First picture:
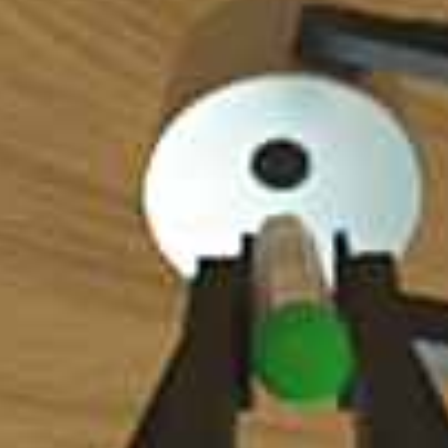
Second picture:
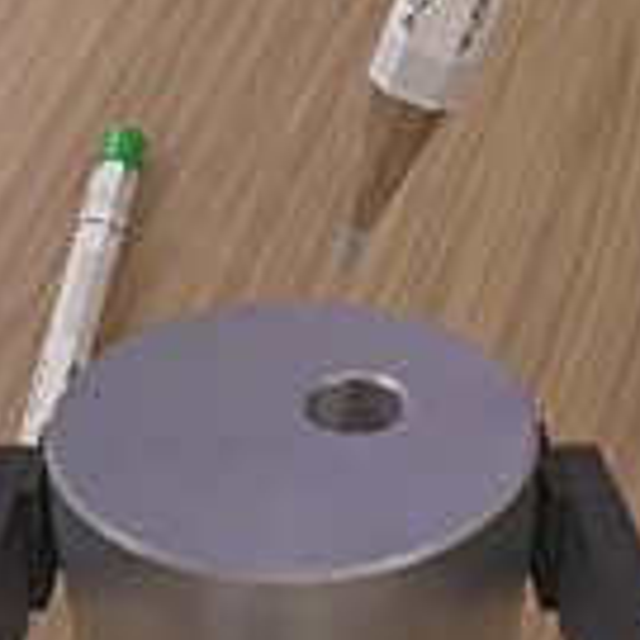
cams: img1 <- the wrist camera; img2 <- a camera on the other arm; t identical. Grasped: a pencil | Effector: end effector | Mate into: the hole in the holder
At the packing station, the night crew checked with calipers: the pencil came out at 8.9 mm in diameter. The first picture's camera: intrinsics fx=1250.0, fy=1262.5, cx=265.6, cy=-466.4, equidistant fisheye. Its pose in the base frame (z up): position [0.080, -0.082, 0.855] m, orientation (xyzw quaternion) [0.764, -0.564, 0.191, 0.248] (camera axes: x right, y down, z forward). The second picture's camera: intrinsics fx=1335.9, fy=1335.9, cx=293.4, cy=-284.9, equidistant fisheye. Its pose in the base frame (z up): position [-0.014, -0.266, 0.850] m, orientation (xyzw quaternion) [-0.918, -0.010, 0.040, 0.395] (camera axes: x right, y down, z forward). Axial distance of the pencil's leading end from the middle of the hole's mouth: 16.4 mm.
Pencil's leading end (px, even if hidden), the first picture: (280, 219)
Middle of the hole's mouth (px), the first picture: (280, 165)
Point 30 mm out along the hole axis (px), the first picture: (279, 255)
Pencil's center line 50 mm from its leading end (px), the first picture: (289, 280)
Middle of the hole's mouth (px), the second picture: (355, 402)
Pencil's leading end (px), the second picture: (340, 267)
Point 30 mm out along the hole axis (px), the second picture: (353, 137)
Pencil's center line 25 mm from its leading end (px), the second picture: (436, 33)
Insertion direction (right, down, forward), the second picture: [0.02, 0.99, 0.10]
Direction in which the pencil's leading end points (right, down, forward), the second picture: [-0.34, 0.94, 0.04]
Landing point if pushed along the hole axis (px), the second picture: (341, 404)
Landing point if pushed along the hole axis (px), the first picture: (280, 172)

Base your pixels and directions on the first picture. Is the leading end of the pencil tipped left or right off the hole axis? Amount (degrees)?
Left, 1°

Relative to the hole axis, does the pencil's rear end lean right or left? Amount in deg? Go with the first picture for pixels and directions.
Right, 1°

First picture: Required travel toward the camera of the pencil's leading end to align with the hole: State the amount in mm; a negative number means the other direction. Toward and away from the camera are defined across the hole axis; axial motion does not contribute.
1.4

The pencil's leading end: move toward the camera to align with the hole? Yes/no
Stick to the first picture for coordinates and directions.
Yes

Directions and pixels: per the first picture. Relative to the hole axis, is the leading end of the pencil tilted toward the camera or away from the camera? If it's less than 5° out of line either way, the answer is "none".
Away

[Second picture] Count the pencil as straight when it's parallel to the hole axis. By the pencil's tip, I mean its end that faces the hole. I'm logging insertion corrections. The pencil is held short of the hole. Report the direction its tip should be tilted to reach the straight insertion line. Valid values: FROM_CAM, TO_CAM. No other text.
FROM_CAM

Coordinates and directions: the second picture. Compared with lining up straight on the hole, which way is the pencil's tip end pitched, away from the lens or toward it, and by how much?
Toward the lens, 4°
